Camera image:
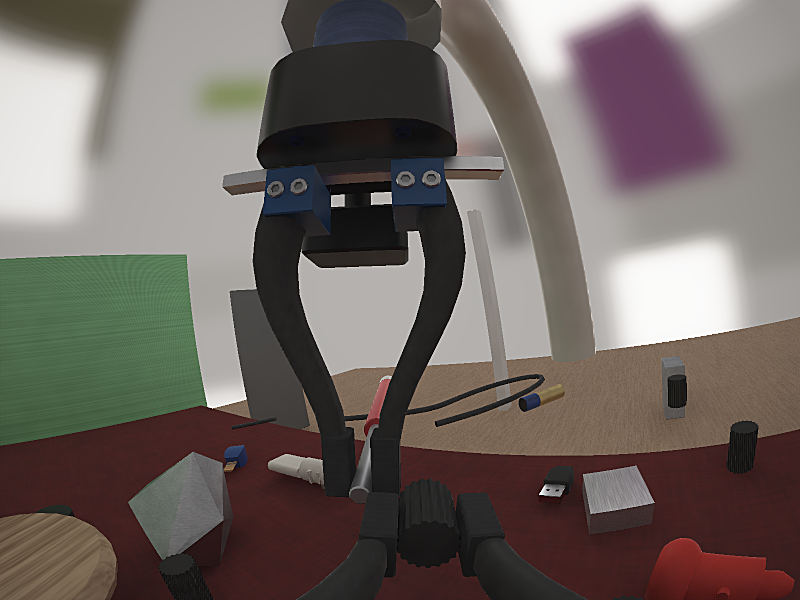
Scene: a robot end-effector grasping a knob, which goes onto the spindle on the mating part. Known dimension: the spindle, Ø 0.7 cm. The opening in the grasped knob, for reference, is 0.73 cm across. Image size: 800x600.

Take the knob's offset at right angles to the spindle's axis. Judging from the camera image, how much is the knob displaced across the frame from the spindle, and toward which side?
20.7 mm toward the right
